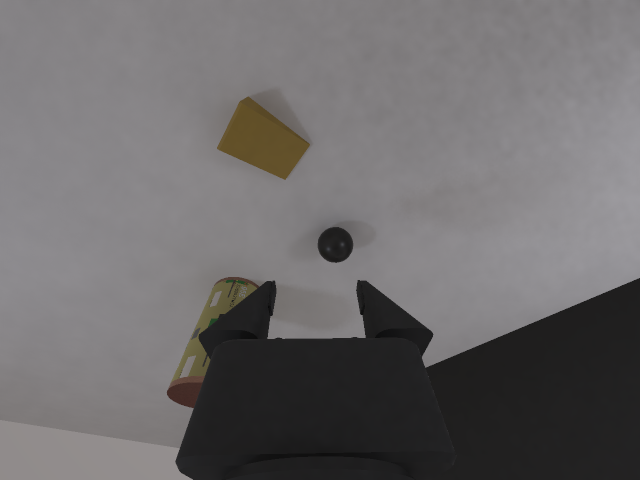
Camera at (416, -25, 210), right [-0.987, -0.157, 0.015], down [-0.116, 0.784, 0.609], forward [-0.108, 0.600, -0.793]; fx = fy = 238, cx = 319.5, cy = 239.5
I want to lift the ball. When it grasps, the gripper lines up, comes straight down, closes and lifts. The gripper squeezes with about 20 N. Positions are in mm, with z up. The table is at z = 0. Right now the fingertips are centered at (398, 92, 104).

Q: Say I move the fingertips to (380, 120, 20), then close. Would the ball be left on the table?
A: No.
